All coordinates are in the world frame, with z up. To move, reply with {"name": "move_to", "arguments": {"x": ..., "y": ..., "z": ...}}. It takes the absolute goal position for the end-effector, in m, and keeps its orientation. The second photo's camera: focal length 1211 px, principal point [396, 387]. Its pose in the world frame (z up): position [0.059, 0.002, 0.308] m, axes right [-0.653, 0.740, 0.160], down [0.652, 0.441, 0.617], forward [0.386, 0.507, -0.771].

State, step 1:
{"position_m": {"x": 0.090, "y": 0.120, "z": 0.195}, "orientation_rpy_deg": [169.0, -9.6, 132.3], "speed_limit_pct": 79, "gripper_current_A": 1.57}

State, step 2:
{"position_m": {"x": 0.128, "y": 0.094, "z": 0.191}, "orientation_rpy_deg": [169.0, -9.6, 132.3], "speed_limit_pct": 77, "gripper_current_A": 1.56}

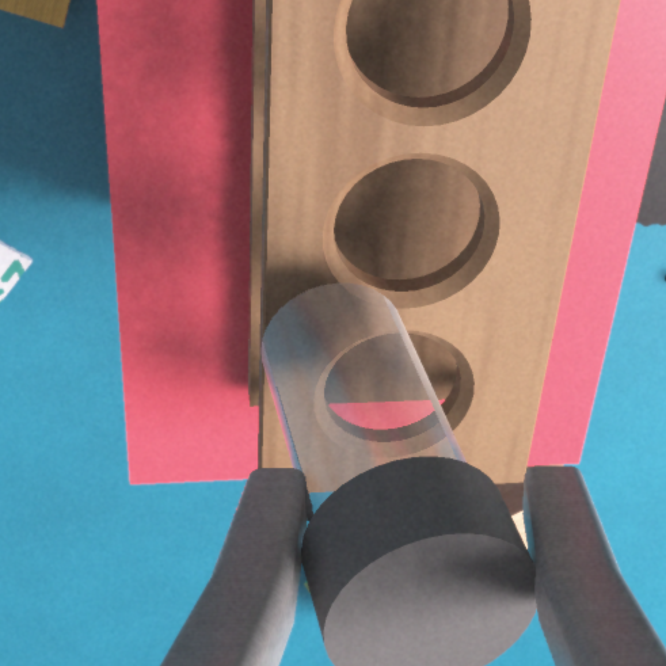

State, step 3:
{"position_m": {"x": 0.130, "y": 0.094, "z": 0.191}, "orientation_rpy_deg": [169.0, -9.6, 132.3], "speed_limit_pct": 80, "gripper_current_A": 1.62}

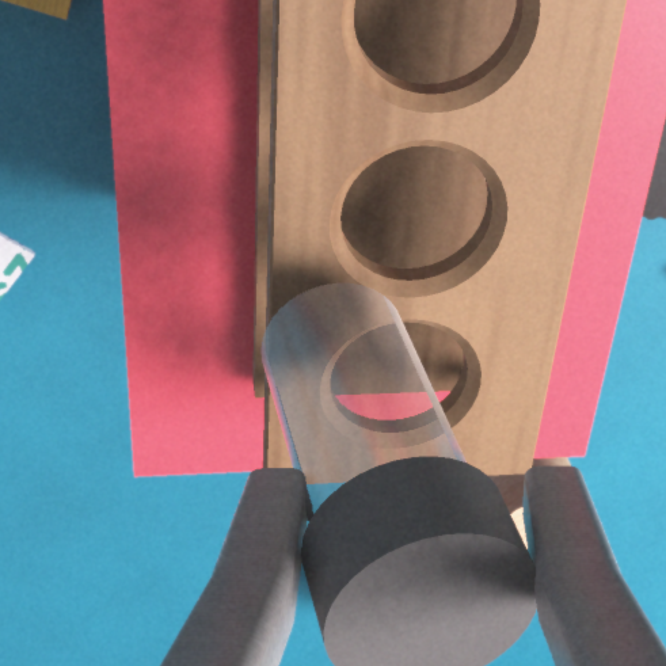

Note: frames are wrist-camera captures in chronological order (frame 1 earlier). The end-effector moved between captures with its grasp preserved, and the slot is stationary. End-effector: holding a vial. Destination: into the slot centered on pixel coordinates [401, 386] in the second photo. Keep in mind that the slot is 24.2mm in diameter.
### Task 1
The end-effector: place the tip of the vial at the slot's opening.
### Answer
{"name": "move_to", "arguments": {"x": 0.134, "y": 0.114, "z": 0.185}}
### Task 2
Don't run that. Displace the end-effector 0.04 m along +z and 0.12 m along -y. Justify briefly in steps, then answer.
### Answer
Now at {"x": 0.130, "y": 0.094, "z": 0.191}
Move by {"x": 0.000, "y": -0.120, "z": 0.040}
x: 0.130 + 0.000 = 0.130
y: 0.094 - 0.120 = -0.026
z: 0.191 + 0.040 = 0.231
So: {"name": "move_to", "arguments": {"x": 0.130, "y": -0.026, "z": 0.231}}
